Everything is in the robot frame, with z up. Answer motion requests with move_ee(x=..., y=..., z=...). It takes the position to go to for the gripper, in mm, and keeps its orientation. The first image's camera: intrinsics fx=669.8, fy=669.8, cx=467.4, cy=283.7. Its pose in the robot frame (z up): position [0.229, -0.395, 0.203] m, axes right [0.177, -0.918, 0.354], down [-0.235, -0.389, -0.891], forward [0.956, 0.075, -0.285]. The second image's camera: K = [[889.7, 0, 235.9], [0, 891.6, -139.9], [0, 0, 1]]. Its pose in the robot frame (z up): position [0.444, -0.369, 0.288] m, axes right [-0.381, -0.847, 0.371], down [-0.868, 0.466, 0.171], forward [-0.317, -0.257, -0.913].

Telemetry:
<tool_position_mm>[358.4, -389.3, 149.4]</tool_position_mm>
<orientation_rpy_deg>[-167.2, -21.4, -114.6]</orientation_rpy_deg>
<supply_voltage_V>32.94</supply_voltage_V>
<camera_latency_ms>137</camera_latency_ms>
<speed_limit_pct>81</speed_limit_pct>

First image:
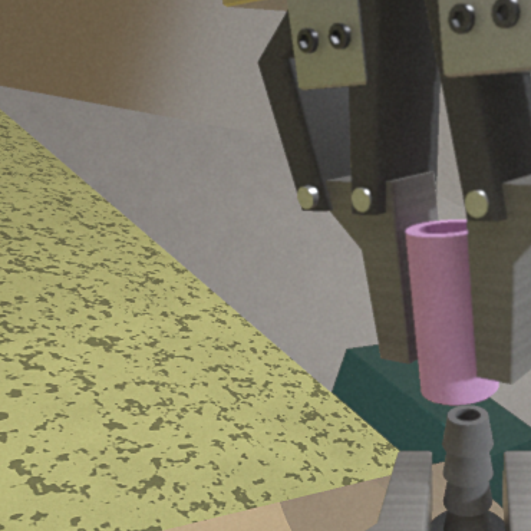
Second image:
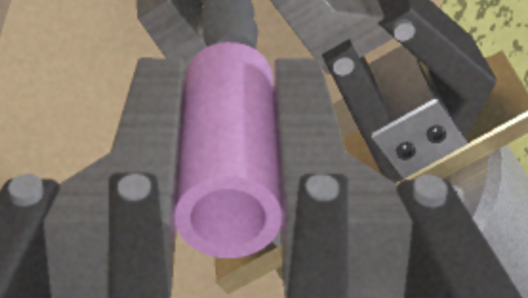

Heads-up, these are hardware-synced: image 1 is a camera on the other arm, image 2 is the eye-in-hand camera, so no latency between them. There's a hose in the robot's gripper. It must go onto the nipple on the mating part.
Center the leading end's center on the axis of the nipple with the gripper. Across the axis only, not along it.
move_ee(x=358.8, y=-390.8, z=150.0)
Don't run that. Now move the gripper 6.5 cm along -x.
move_ee(x=293.4, y=-389.3, z=149.4)
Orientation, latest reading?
[-167.2, -21.4, -114.6]
